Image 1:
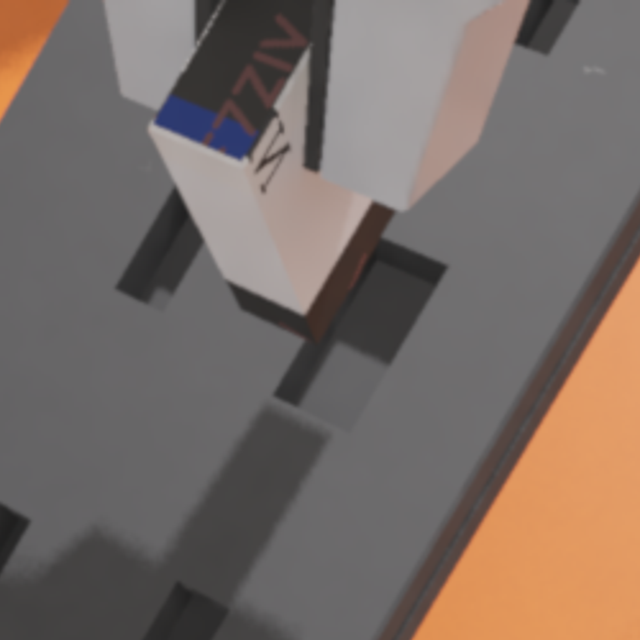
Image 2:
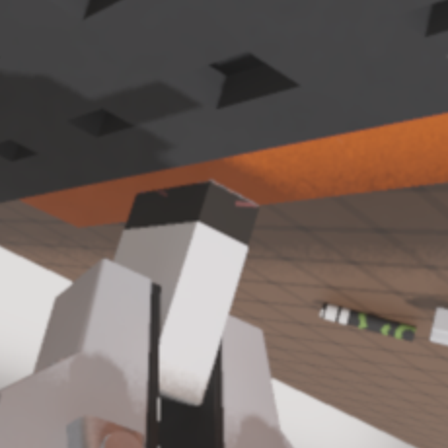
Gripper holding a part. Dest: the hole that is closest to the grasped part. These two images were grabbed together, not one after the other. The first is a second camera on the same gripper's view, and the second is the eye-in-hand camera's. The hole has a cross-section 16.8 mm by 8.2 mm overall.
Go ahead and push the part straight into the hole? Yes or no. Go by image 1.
Yes. It's lined up and straight, so guide it straight in.
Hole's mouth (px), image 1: (359, 331)
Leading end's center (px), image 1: (331, 240)
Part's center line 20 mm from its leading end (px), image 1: (272, 63)
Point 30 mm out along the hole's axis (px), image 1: (284, 114)
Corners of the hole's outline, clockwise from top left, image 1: (368, 231), (449, 265), (349, 433), (271, 395)
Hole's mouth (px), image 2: (230, 82)
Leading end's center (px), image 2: (195, 198)
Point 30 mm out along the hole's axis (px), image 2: (153, 321)
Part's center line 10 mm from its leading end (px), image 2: (169, 279)
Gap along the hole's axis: 14.9 mm
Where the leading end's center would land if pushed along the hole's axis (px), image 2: (232, 83)
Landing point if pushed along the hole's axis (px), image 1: (362, 332)
